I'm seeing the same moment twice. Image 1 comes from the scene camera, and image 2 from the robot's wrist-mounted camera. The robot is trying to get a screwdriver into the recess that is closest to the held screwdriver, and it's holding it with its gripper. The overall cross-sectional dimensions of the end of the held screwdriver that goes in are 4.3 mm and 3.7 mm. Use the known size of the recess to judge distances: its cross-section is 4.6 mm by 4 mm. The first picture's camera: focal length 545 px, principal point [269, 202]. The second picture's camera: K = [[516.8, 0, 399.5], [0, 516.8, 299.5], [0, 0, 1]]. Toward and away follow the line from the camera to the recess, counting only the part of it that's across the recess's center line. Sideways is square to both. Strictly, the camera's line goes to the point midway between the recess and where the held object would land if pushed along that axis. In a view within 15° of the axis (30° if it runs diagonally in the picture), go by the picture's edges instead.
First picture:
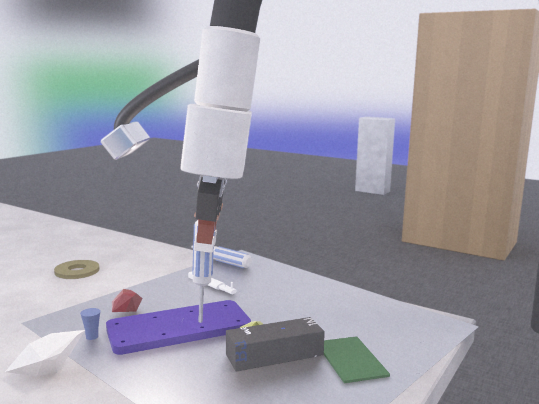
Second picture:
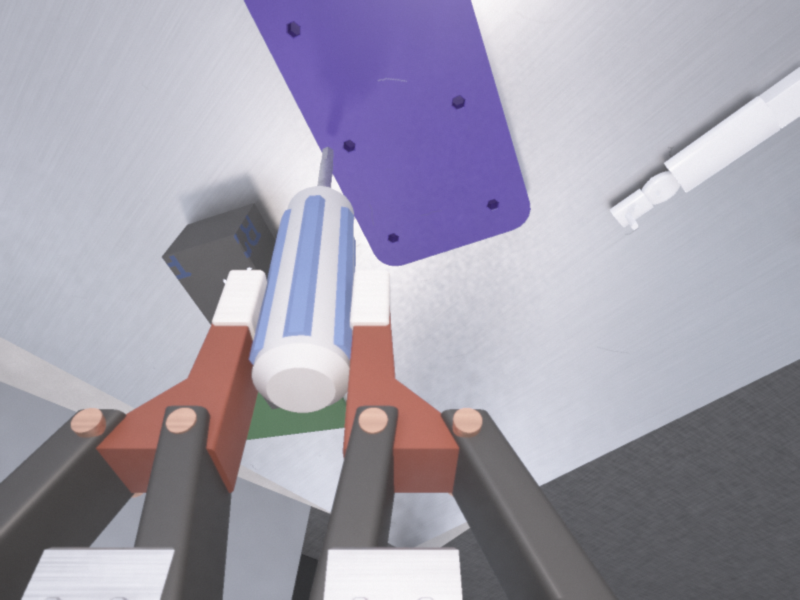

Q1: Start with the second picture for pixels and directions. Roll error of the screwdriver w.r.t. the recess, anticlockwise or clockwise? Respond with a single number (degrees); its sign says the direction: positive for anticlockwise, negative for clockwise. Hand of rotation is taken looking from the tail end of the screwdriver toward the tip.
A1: +1
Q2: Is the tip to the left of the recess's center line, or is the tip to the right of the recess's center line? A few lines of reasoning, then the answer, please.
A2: Tip at [328, 152], recess at [349, 146]
Gap along the axis ≈ 8.7 mm
Pushed straight in, it lands at [332, 143]
Its miss has a component of 17.0 px to the left
Scale that way ≈ 2.87 px/mm
Offset = 17.0 / 2.87 = 5.9 mm
Answer: Left
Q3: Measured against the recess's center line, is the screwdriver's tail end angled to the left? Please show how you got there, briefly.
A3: Tip at [328, 152]
50 mm back along its center line: [319, 229]
If it were straight, that would be at [296, 221]
The difference has a component of 23.6 px to the right
At about 3.82 px/mm, that's 23.6 / 3.82 = 6.2 mm
Its tail end leans asin(6.2 / 50) = 7° that way, so its tip points to the left
Answer: No
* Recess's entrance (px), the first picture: [202, 327]
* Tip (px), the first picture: [200, 322]
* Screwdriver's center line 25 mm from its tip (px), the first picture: [201, 298]
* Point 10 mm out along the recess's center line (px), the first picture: [202, 318]
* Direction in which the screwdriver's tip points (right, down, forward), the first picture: [-0.06, 0.99, 0.13]
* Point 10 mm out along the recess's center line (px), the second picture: [345, 157]
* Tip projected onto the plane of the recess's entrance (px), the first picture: [200, 329]
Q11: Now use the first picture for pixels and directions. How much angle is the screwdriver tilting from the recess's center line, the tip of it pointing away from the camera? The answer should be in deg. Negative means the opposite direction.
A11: -6
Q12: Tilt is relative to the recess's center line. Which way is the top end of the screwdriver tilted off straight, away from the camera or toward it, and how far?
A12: Away from the camera, 6 degrees
